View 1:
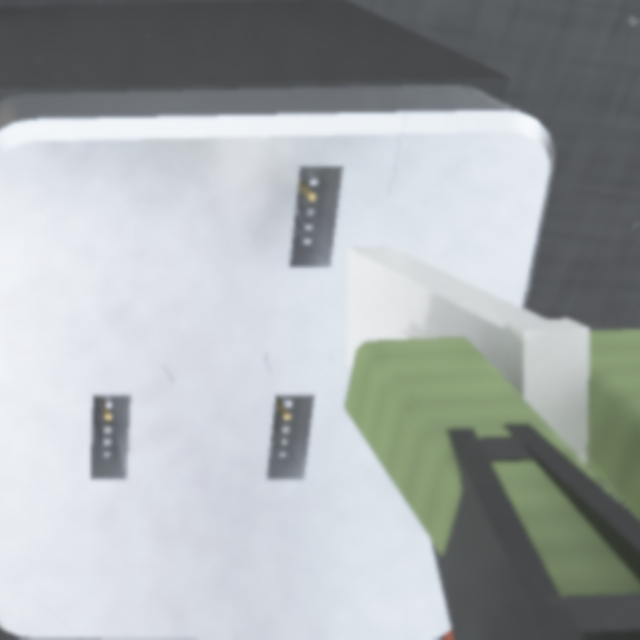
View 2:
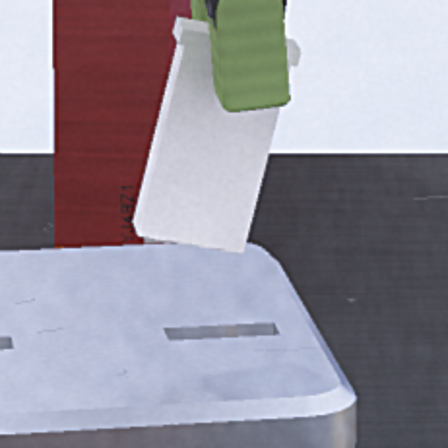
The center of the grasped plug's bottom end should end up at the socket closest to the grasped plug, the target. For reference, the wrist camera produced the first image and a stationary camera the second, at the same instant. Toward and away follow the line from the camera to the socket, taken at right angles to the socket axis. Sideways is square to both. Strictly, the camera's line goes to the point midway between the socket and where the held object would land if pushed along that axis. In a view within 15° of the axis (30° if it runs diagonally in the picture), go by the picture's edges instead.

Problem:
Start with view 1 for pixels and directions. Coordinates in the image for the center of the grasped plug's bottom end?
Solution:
(366, 305)

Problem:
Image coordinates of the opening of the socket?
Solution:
(315, 218)

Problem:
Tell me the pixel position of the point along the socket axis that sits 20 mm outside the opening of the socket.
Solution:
(402, 312)

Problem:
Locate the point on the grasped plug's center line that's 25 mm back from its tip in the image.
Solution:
(544, 415)

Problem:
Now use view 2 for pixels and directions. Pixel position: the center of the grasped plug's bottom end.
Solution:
(187, 239)

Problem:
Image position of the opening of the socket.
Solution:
(221, 331)

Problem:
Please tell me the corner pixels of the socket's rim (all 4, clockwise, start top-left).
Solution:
(163, 328), (273, 322), (280, 334), (168, 340)

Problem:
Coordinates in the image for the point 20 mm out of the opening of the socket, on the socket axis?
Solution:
(221, 171)

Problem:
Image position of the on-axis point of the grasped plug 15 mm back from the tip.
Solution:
(217, 122)

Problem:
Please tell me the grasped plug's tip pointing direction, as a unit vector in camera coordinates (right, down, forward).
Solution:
[-0.26, 0.94, 0.21]

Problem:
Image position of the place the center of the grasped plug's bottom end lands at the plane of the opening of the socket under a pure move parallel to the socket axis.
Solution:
(187, 335)

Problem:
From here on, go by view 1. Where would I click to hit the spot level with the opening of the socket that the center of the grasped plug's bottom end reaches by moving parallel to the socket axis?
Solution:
(319, 249)

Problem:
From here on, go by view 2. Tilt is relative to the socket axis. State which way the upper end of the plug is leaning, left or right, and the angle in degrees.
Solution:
Right, 13.5 degrees

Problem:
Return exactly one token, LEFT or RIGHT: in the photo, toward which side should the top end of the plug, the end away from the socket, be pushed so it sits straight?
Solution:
LEFT

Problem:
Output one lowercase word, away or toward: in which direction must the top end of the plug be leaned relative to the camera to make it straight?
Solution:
away

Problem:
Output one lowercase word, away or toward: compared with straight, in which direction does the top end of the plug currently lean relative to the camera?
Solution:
toward

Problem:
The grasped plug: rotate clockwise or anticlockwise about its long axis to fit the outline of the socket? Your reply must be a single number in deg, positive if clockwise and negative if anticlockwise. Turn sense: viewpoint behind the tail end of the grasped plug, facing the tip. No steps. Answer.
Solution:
0.3

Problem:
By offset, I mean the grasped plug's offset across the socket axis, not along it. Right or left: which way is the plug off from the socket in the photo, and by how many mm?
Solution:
Left, 4.1 mm

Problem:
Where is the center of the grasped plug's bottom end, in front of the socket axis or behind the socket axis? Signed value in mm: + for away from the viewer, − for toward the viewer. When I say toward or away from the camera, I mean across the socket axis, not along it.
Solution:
-1.5

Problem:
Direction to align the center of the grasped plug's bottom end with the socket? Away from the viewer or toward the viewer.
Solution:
Away
